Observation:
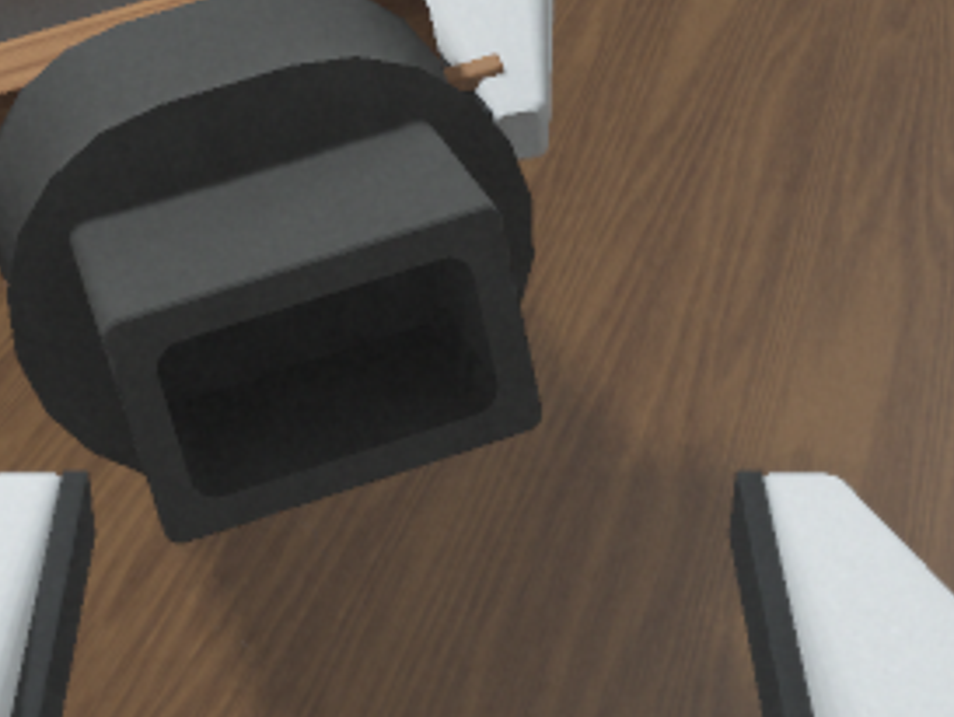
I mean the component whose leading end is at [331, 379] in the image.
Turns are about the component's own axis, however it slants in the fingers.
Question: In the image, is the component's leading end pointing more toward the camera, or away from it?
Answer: toward

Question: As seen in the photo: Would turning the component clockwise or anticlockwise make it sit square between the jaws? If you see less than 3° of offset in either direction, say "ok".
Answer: clockwise

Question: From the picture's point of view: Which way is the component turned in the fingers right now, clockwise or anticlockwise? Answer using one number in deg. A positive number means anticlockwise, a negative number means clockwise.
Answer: 7.6
